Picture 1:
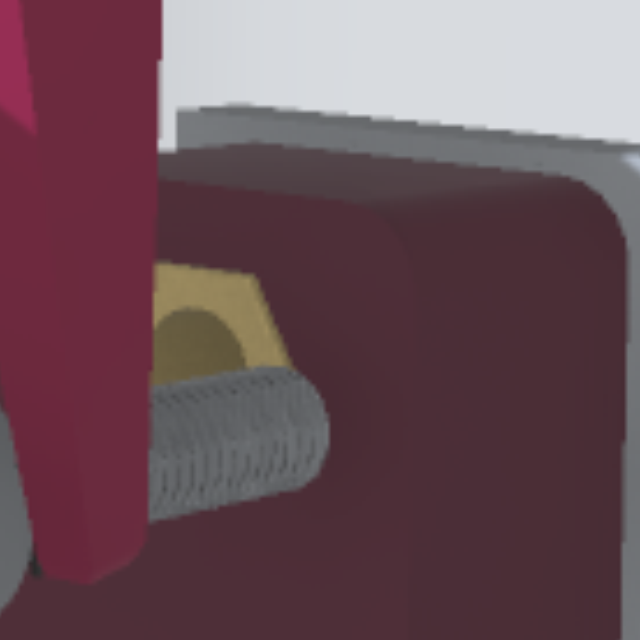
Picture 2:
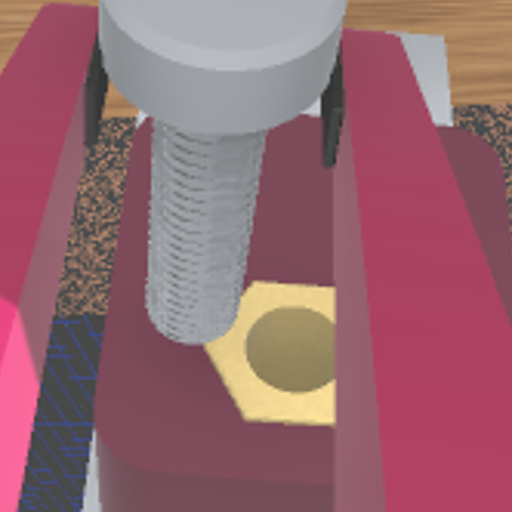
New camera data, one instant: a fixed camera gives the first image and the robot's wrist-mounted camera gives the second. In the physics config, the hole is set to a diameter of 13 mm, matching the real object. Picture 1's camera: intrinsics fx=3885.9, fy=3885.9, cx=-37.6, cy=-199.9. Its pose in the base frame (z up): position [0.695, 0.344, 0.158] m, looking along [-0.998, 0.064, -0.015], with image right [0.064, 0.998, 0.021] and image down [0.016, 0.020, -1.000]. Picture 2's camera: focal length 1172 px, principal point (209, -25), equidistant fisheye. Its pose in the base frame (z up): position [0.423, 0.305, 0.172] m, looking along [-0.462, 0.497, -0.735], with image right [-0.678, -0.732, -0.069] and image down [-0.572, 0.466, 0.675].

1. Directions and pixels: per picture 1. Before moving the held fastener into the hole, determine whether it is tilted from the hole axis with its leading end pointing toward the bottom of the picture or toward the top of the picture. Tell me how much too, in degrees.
1° up

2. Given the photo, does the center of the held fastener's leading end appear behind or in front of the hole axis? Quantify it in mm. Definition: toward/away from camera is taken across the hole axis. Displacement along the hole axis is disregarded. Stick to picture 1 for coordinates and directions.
12.4 mm in front

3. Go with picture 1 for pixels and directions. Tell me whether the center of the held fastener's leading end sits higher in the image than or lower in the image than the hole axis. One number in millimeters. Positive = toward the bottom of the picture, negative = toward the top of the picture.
6.3
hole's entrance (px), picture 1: (195, 374)
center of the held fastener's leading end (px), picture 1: (282, 426)
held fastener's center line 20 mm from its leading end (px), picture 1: (145, 454)
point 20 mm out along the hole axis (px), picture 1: (60, 397)
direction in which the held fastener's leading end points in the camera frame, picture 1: [0.68, -0.01, 0.74]
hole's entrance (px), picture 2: (295, 348)
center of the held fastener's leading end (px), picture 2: (192, 306)
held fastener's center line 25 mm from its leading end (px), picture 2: (204, 188)
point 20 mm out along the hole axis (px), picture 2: (315, 265)
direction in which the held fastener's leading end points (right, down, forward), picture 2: [-0.06, 0.74, 0.67]
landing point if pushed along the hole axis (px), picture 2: (191, 321)
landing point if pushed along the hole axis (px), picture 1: (307, 421)

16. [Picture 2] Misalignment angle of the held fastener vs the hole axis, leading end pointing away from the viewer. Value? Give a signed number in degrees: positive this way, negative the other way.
-1

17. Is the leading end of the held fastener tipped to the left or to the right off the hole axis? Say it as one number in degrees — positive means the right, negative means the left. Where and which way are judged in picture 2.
0
